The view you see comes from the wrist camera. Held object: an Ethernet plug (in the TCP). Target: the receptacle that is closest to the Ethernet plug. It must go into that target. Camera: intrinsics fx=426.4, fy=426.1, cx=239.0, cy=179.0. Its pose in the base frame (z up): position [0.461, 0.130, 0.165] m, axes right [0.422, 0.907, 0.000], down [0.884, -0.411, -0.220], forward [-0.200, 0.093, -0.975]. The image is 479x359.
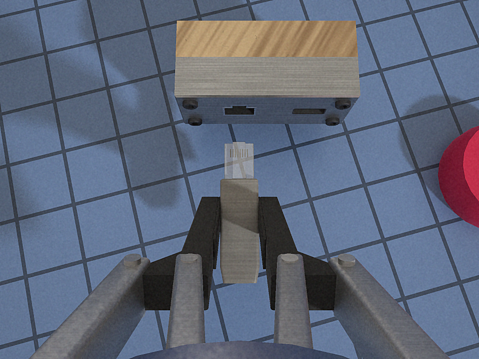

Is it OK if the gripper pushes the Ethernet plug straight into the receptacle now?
Yes. It's lined up and straight, so slide it straight in.
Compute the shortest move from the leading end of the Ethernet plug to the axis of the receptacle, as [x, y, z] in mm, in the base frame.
[0.1, 0.2, 0.0]
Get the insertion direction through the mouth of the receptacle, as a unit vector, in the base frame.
[-0.91, 0.42, 0.00]
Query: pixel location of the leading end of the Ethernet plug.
(239, 145)
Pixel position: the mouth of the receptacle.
(239, 111)
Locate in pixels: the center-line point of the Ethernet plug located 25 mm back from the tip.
(239, 206)
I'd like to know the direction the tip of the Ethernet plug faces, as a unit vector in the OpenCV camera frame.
[-0.01, -0.98, 0.22]
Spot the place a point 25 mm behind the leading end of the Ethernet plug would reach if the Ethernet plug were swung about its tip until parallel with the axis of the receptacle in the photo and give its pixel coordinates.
(239, 206)
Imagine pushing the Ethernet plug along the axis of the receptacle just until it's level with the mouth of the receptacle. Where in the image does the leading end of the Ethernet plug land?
(239, 111)
